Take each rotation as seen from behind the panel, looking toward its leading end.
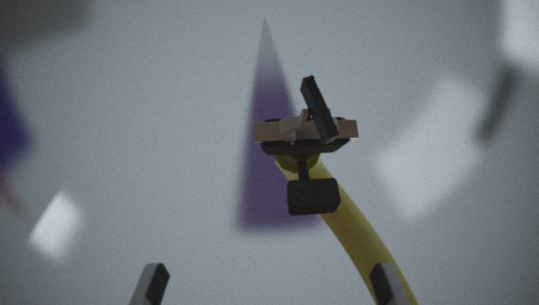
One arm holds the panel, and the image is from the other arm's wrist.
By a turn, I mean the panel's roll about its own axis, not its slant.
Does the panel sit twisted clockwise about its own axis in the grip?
yes
